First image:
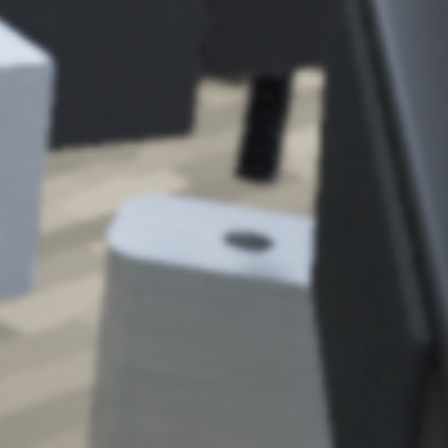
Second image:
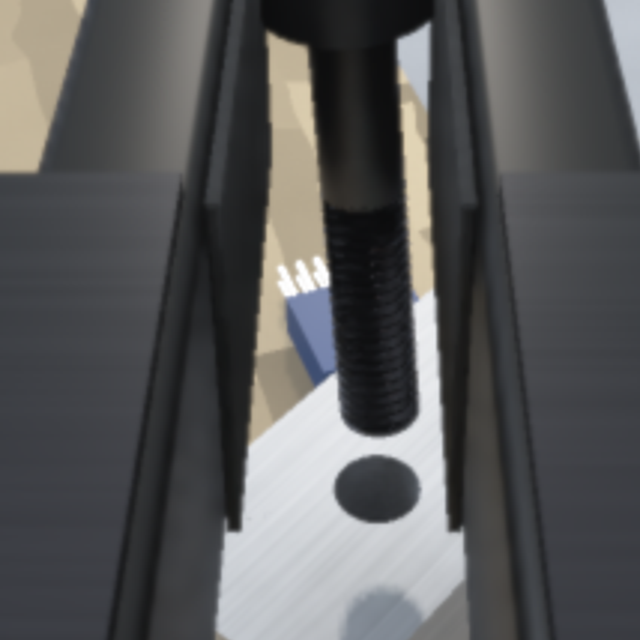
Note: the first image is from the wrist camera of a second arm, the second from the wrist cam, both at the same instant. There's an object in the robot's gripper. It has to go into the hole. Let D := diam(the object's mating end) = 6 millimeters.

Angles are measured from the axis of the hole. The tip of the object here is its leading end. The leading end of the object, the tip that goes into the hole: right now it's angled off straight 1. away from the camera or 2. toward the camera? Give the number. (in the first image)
2
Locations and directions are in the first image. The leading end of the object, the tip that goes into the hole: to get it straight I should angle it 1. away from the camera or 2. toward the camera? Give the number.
1
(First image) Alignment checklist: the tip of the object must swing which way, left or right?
right
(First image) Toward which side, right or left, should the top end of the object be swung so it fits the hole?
left
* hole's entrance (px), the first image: (248, 241)
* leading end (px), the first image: (255, 178)
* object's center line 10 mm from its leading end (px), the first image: (269, 99)
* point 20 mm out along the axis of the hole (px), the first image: (267, 88)
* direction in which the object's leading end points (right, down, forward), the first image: [-0.15, 0.96, 0.24]
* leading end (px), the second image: (380, 412)
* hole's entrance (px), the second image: (377, 488)
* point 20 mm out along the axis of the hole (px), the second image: (378, 290)
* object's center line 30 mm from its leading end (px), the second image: (352, 48)
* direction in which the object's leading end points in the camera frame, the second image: [0.06, 0.89, 0.45]
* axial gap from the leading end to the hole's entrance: 8.4 mm
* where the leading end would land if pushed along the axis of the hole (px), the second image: (379, 490)
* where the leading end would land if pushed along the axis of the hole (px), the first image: (247, 242)
